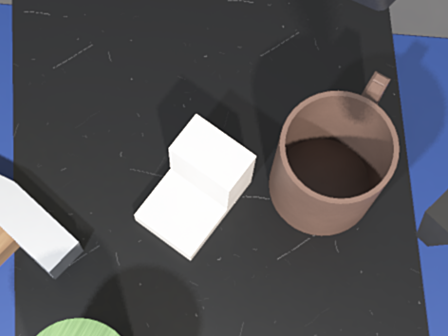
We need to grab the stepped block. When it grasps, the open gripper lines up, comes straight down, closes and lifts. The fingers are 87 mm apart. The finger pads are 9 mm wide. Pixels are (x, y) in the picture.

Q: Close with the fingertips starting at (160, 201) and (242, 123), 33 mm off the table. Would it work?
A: Yes.
